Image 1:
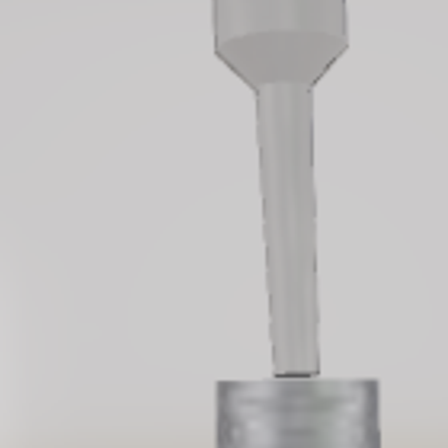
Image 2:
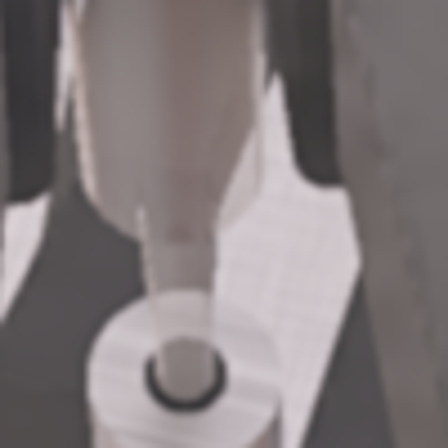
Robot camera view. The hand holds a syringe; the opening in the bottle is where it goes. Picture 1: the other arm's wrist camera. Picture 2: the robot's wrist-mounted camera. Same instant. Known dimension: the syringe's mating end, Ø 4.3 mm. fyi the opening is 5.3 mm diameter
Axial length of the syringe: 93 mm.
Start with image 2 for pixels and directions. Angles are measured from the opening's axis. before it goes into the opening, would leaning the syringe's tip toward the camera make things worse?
no

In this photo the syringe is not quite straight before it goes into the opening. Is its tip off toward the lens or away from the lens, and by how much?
Away from the lens, 6°
